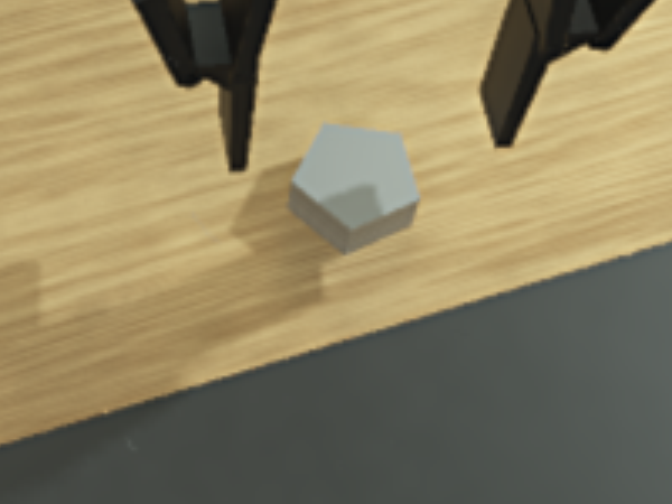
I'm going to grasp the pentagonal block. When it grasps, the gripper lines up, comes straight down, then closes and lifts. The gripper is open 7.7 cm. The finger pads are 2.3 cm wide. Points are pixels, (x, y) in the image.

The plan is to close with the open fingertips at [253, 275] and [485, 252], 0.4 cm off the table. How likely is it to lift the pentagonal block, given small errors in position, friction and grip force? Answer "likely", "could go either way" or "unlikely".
unlikely
